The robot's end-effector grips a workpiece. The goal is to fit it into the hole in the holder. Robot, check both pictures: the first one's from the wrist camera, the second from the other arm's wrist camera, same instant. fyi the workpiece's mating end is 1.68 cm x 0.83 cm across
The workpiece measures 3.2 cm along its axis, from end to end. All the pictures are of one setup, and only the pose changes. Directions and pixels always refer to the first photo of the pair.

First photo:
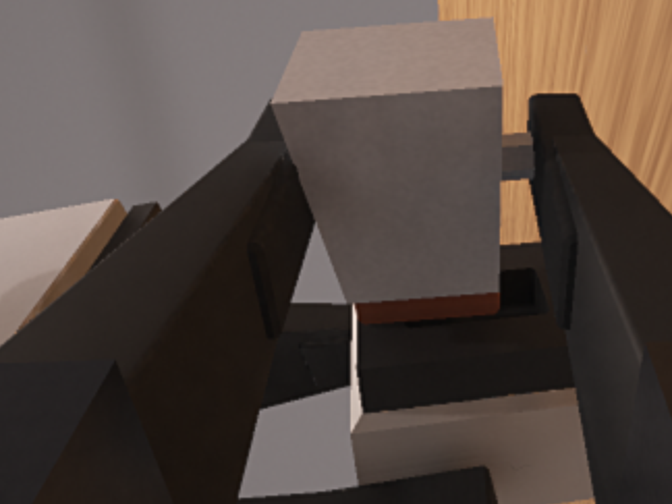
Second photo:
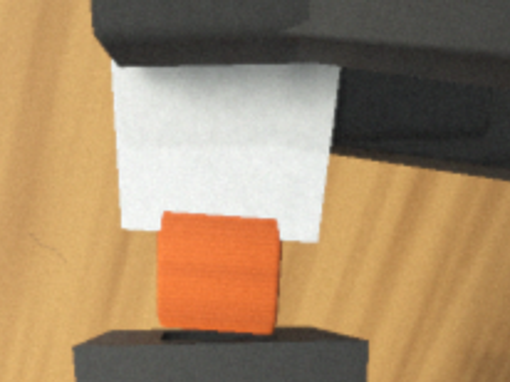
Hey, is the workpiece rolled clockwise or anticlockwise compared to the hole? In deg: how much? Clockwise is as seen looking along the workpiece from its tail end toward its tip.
clockwise, 6°
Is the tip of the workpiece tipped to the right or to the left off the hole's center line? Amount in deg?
right, 4°
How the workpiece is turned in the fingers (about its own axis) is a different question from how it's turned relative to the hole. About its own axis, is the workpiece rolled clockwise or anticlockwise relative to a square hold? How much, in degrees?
0°
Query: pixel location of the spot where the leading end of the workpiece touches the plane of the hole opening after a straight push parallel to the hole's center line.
(430, 303)
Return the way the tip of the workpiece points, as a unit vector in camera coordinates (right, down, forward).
[0.06, 0.80, 0.59]

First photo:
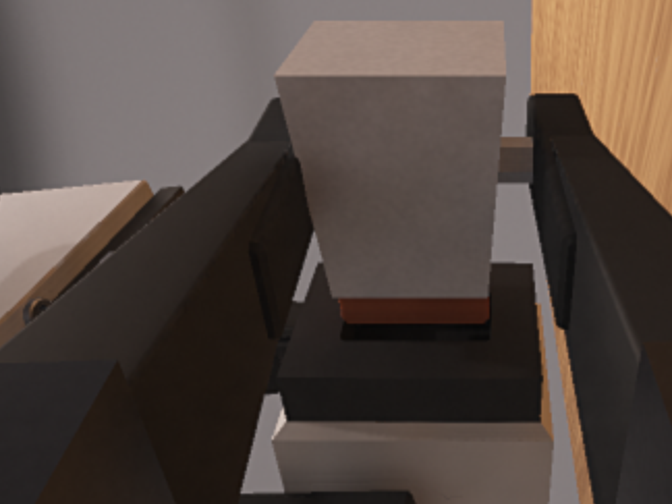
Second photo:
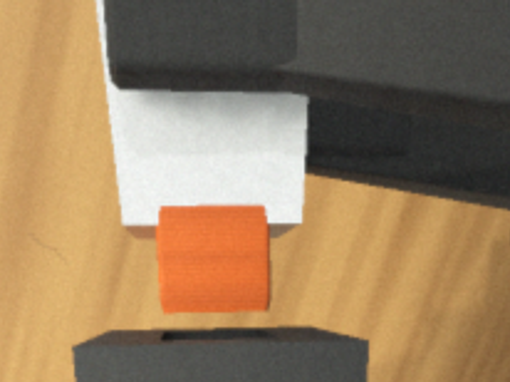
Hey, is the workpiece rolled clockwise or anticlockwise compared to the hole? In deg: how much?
0°
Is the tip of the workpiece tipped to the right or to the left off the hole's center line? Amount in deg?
0°
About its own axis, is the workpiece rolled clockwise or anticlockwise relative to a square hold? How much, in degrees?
clockwise, 3°
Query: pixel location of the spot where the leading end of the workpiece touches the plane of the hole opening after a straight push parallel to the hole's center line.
(419, 313)
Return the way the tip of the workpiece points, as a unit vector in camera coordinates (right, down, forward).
[0.00, 0.85, 0.52]
